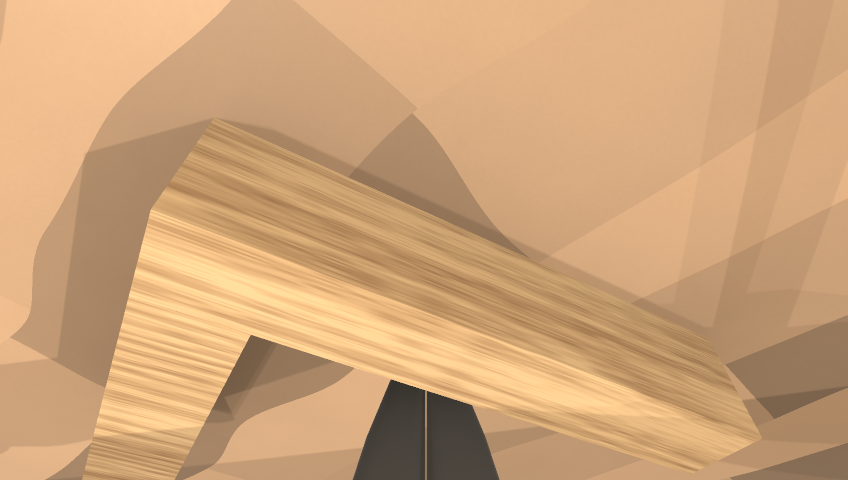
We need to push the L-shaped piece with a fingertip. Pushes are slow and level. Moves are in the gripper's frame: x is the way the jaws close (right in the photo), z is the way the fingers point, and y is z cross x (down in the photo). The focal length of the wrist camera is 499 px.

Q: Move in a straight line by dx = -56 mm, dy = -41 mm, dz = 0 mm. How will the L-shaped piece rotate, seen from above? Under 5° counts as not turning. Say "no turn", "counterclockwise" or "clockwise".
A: no turn
